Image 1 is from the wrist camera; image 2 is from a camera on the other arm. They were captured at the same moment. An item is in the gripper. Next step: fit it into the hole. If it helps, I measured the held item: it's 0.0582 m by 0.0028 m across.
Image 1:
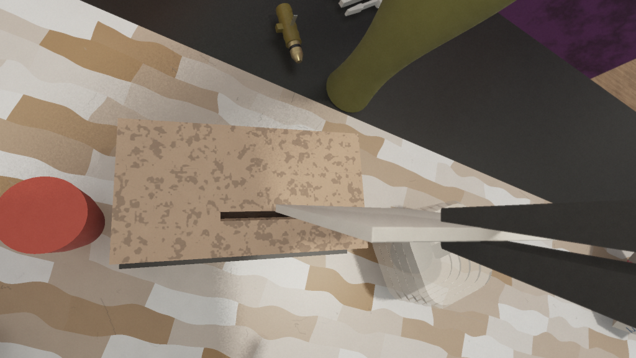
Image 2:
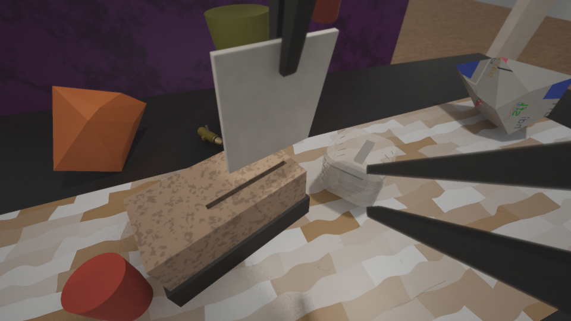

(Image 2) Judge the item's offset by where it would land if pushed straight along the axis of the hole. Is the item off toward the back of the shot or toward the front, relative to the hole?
Toward the back
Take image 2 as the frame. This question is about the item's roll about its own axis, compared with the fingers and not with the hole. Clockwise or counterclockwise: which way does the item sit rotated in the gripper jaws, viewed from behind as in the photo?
Clockwise
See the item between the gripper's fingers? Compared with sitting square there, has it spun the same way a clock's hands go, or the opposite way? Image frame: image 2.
It has spun the same way as a clock's hands, by 3°.
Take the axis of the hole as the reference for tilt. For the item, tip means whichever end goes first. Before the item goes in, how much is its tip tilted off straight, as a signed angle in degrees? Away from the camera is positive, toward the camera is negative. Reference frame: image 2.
+9°
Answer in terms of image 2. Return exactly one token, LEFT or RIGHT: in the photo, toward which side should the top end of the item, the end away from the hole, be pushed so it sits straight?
LEFT
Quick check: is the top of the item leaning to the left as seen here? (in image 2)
No.
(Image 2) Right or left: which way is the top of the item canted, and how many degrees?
Right, 7 degrees
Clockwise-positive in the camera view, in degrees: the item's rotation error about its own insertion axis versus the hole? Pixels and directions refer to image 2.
2°
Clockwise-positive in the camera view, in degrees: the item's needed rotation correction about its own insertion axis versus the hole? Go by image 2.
-2°
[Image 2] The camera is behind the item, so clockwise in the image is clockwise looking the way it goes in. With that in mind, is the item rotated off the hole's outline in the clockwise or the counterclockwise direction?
It's rotated off in the clockwise direction.
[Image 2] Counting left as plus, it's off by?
-16.4 mm
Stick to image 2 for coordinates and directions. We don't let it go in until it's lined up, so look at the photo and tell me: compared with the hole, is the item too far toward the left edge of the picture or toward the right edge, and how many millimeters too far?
Toward the right edge, 16.4 mm
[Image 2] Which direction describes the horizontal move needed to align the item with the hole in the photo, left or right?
Left
